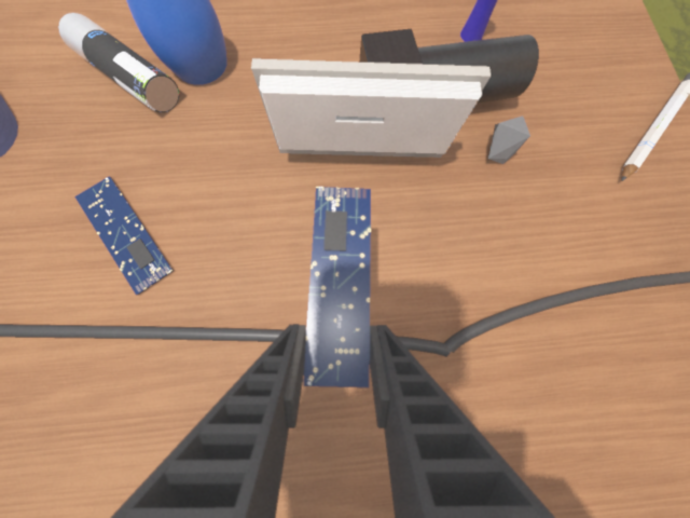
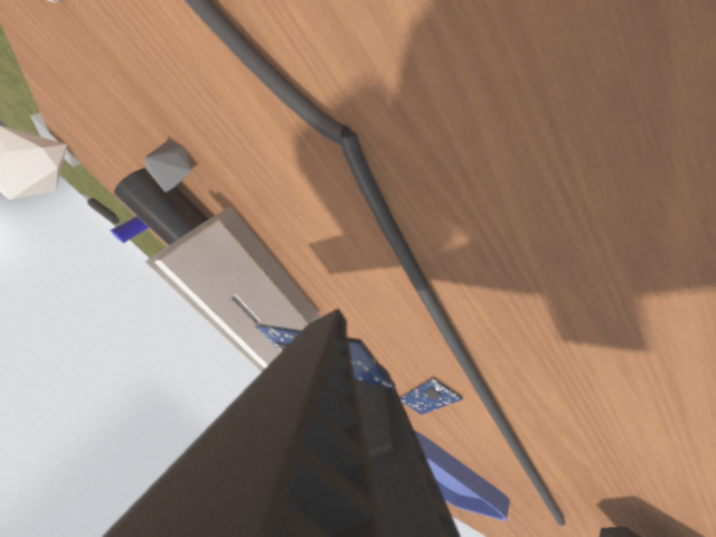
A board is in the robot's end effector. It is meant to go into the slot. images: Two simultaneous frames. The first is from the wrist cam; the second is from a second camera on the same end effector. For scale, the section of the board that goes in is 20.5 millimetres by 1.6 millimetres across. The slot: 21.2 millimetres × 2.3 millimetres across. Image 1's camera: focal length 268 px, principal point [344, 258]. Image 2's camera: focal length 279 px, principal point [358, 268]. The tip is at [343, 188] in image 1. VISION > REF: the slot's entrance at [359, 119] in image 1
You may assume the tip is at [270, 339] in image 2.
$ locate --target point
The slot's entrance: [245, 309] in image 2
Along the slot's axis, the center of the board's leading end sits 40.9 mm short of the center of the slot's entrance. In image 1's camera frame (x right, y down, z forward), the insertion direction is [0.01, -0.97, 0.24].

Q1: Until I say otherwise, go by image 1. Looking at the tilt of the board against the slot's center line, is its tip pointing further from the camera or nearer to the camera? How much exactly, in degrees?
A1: 0°
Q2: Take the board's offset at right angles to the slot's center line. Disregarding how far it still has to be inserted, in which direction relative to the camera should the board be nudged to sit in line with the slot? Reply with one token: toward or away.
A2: away
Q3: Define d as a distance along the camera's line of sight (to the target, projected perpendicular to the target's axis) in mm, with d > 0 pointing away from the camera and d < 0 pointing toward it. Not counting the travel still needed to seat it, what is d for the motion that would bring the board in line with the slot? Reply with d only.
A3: 12.0
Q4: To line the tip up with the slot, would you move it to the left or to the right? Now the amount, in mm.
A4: Right, 6.6 mm
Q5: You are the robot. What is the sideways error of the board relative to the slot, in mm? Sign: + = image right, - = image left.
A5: -6.6 mm
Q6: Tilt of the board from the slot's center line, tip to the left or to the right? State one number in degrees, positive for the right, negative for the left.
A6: +1
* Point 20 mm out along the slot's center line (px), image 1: [359, 158]
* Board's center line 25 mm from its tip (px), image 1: [341, 252]
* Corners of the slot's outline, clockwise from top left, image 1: [336, 117], [383, 118], [382, 122], [336, 120]
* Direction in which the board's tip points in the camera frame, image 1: [0.03, -0.97, 0.24]
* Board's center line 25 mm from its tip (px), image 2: [298, 346]
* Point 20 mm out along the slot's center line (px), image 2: [259, 310]
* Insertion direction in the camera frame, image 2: [-0.67, 0.10, 0.74]
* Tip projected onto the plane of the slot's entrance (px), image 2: [239, 333]
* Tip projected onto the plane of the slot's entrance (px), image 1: [344, 98]
